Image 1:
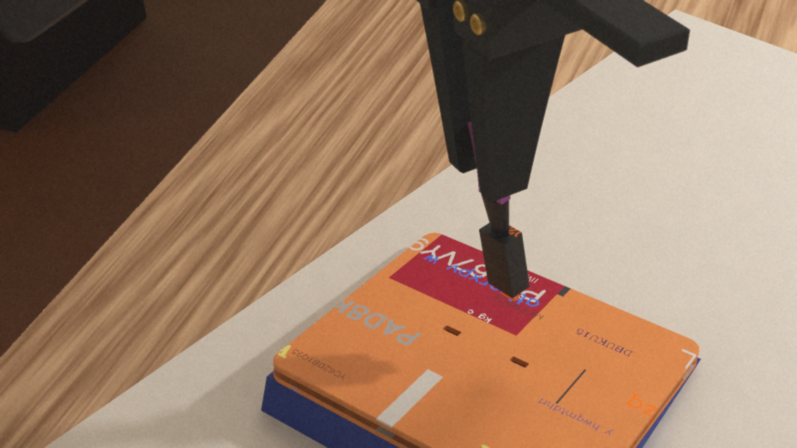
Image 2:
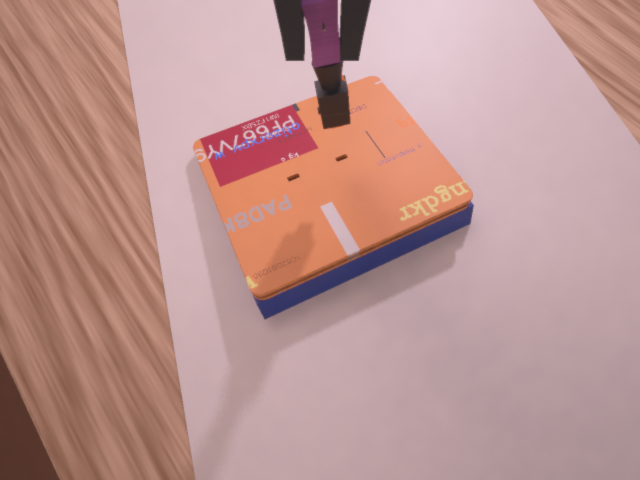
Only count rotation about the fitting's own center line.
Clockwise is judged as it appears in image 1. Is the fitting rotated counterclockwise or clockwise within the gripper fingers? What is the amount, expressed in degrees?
9° counterclockwise

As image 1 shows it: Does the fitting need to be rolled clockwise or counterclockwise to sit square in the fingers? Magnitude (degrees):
9° clockwise

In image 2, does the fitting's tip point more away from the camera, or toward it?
away

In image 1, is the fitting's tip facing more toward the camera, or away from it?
away

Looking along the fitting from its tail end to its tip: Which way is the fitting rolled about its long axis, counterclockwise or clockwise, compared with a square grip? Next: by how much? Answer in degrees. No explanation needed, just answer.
9° counterclockwise
